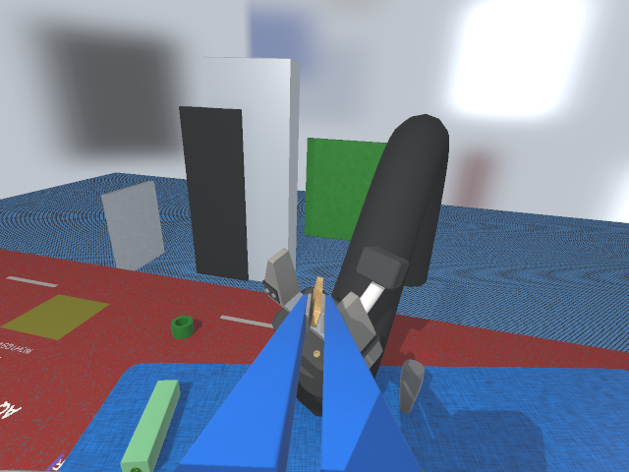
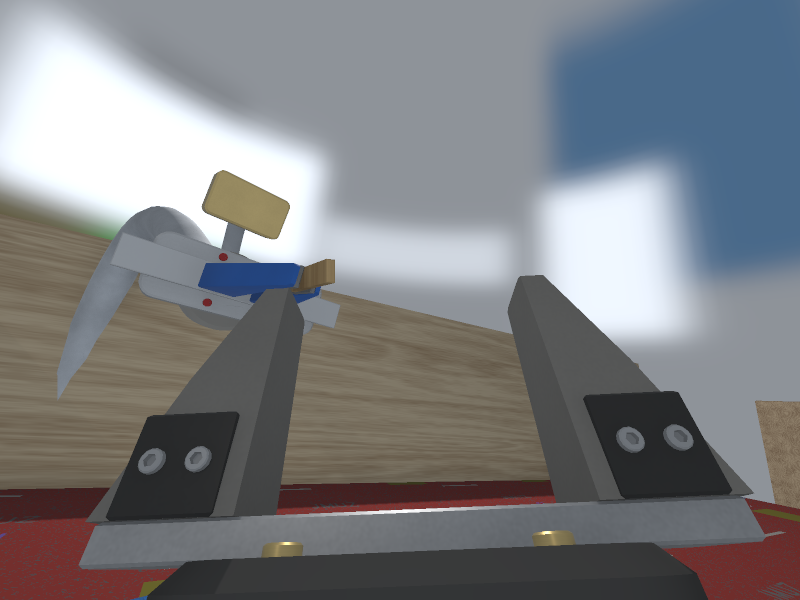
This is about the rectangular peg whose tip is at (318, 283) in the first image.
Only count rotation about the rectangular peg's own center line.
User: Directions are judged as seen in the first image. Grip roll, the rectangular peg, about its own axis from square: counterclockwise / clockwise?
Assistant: clockwise
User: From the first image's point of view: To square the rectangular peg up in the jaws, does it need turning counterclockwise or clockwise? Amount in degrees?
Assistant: counterclockwise, 15 degrees
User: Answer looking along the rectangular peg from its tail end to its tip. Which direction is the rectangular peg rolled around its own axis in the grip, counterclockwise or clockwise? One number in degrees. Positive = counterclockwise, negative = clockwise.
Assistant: -15
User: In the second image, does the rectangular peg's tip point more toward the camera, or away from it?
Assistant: toward
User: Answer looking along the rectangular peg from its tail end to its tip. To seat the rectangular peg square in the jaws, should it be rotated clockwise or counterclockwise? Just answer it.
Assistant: counterclockwise
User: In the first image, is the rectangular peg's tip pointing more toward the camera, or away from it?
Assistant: away
